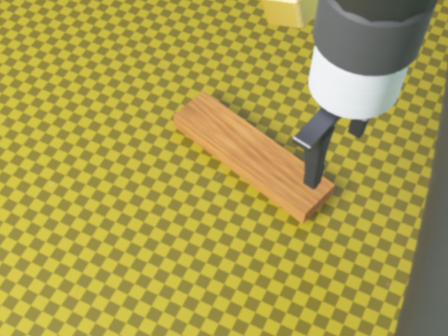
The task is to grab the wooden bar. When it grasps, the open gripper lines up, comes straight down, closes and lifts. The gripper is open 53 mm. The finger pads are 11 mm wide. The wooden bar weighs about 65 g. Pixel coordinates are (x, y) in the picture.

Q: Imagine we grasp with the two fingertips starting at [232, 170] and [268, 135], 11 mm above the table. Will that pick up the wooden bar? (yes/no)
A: yes
